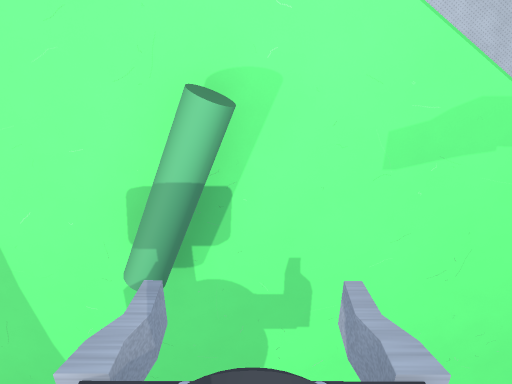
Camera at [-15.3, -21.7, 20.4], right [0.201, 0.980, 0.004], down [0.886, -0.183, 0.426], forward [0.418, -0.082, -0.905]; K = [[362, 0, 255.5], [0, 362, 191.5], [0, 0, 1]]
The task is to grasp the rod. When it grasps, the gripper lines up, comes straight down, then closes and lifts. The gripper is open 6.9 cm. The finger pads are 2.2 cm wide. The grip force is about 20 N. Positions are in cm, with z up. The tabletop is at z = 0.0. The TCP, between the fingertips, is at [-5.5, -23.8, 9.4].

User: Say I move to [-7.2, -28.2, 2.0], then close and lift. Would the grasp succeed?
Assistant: No

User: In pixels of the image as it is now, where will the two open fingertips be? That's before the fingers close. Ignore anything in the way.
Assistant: [110, 201] and [232, 202]

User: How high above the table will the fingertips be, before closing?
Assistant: 2.0 cm
